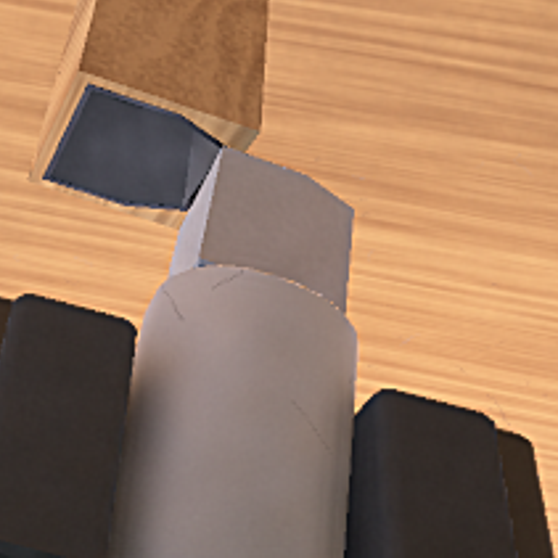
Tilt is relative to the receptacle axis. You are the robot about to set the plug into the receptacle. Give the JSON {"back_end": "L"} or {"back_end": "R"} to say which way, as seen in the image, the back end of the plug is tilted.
{"back_end": "L"}

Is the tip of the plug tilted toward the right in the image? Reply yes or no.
yes

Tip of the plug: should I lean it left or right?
Left.

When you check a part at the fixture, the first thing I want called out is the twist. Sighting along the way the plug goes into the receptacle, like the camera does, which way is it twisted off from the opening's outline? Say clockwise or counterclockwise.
counterclockwise

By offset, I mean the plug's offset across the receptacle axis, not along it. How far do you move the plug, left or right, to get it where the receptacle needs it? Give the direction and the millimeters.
12.3 mm left

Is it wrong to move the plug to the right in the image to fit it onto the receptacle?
Yes

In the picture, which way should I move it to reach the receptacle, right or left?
left

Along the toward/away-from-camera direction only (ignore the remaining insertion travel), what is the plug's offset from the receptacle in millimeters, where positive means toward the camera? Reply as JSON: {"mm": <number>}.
{"mm": -2.8}

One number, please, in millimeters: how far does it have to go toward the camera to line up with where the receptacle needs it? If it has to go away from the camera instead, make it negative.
+2.8 mm

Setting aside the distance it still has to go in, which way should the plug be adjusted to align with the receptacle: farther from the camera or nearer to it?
Nearer
